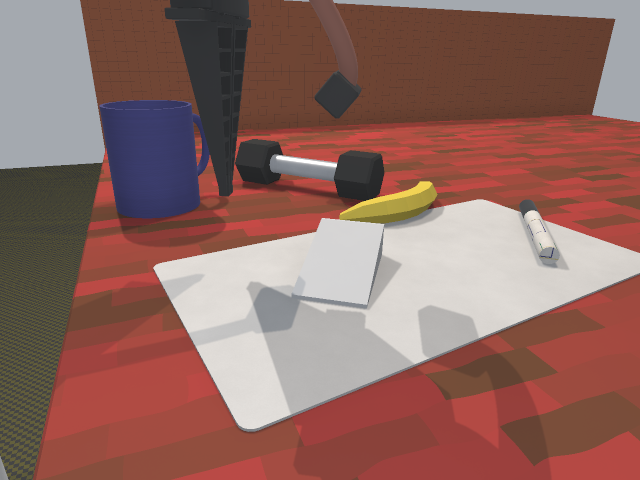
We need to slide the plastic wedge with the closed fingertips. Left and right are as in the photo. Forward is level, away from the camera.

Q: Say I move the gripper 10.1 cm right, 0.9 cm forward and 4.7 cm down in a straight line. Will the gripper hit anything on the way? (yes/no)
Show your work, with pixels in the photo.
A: Path of the gripper's tip: (226, 194) to (349, 245)
Height above the table: 6.0 cm to 1.3 cm
After 8.6 cm, a finger hits the plastic wedge at (326, 232).
Answer: yes
